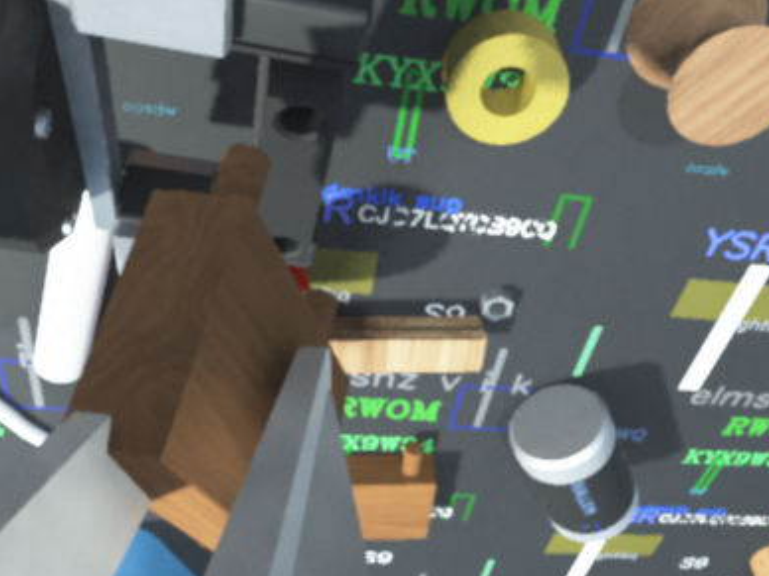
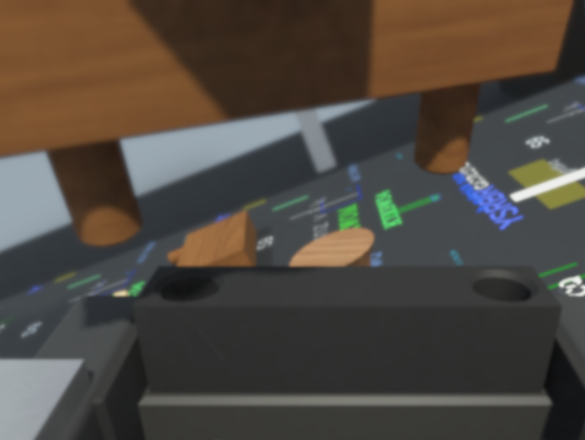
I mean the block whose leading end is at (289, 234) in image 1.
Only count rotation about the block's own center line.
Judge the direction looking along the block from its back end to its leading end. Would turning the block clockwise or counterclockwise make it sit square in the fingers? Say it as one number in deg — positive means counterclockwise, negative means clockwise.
-11
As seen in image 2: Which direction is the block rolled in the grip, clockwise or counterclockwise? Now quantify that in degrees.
counterclockwise, 11°
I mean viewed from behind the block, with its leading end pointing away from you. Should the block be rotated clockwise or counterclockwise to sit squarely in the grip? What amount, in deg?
clockwise, 11°
